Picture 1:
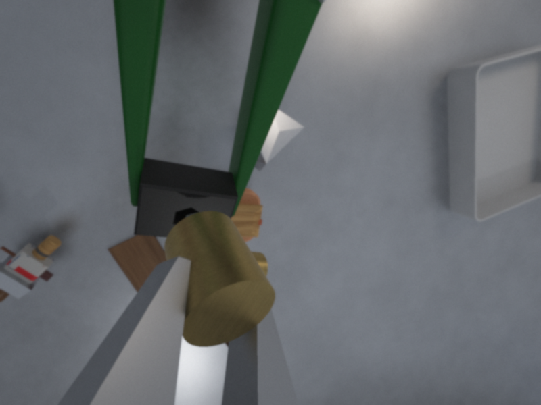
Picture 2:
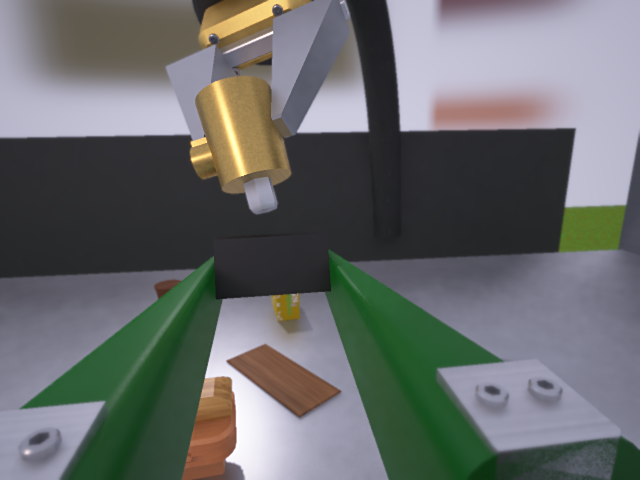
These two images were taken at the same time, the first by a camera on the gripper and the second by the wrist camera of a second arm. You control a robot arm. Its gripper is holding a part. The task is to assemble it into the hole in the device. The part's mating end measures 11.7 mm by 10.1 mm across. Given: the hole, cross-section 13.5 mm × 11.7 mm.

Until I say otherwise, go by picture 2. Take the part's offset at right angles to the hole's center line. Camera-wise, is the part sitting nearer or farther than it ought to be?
nearer

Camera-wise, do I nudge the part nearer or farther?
farther

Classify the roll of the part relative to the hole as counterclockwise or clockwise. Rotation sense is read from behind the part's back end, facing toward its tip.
clockwise

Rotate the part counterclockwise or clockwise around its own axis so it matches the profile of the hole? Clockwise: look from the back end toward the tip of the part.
counterclockwise

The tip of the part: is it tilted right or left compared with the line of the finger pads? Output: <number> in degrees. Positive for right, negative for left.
+4
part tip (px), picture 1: [193, 221]
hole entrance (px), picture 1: [188, 219]
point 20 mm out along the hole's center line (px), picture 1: [189, 251]
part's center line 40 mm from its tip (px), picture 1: [224, 297]
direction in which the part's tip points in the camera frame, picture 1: [-0.42, -0.59, 0.69]
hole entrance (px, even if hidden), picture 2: [268, 238]
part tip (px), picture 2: [265, 210]
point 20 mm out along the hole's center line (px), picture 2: [265, 190]
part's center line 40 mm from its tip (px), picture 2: [238, 114]
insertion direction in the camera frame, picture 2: [0.07, 0.99, -0.11]
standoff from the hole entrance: 10.2 mm
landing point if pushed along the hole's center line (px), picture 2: [266, 236]
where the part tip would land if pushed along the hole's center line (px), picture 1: [192, 206]

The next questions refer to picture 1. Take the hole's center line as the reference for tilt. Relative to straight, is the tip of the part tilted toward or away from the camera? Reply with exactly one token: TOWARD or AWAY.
TOWARD

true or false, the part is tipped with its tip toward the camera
true
